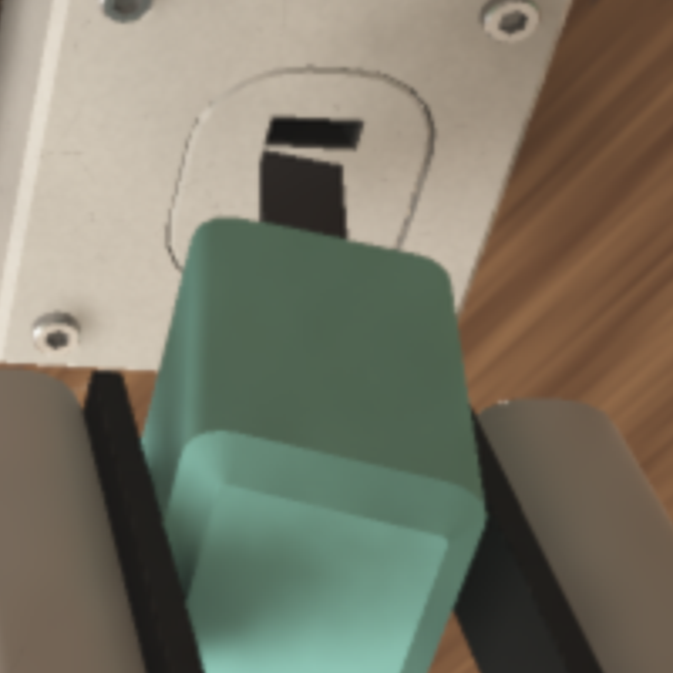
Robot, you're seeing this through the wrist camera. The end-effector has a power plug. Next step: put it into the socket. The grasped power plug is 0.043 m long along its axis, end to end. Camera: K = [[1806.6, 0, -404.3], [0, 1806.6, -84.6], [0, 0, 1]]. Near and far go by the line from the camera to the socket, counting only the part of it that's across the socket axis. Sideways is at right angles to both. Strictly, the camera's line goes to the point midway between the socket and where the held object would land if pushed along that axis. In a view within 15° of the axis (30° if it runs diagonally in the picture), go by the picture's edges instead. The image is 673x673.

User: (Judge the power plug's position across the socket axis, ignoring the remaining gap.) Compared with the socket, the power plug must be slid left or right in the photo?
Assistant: Right
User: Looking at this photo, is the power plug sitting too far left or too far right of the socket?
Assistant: It's sitting too far left.
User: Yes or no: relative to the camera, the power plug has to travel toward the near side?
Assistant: No
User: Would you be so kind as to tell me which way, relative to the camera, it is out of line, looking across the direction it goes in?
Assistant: Toward the camera
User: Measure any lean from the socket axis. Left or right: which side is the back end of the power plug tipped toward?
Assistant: Left
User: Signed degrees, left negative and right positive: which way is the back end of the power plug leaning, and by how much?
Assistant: -12°
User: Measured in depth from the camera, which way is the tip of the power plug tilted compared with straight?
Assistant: Away from the camera
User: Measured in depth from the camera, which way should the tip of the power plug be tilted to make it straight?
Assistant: Toward the camera
